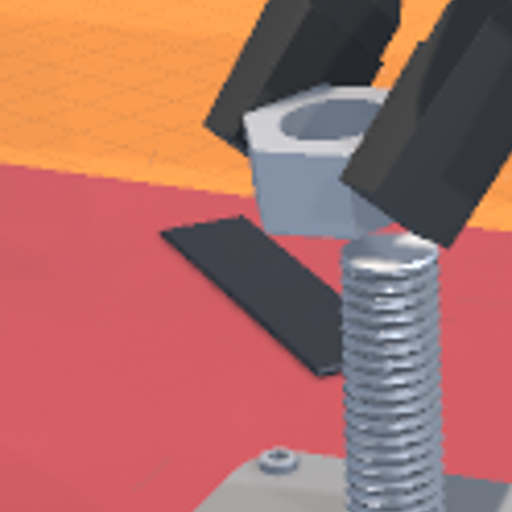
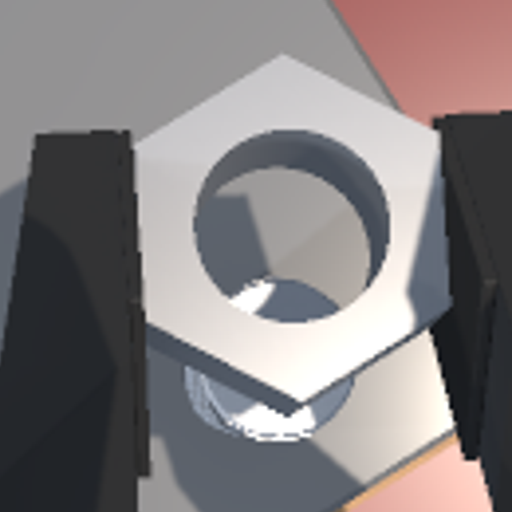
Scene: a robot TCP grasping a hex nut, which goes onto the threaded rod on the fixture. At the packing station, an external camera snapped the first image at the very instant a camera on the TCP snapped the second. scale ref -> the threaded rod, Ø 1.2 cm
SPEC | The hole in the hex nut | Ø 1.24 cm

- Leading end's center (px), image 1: (343, 202)
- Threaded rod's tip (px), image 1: (389, 249)
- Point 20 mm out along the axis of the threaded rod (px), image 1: (385, 85)
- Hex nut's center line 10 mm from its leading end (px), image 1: (333, 121)
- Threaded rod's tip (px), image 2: (278, 358)
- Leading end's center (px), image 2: (279, 256)
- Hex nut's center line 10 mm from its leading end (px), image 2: (291, 226)
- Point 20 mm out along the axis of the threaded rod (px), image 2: (306, 349)
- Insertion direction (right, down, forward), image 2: [-0.04, 0.03, 1.00]
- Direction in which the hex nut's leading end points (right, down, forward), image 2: [-0.04, 0.14, 0.99]
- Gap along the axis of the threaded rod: 7.5 mm
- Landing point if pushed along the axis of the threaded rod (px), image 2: (270, 265)
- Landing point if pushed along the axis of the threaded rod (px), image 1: (344, 264)
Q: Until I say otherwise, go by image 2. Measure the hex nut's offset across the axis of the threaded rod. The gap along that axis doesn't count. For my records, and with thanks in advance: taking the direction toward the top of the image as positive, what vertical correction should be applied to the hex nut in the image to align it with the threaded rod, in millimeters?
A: -6.7 mm
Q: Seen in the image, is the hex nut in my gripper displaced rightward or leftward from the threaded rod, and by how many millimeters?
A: Leftward, 0.6 mm
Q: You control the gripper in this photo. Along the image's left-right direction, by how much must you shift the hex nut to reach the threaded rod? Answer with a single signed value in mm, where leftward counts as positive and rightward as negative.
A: -0.6 mm
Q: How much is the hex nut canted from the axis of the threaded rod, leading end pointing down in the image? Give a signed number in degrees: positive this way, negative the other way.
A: +6
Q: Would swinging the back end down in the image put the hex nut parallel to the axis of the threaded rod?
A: Yes
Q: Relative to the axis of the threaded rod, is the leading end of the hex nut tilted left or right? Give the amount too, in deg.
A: 0°
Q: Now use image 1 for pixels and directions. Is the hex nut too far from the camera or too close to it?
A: Too close to the camera, by 4.3 mm.
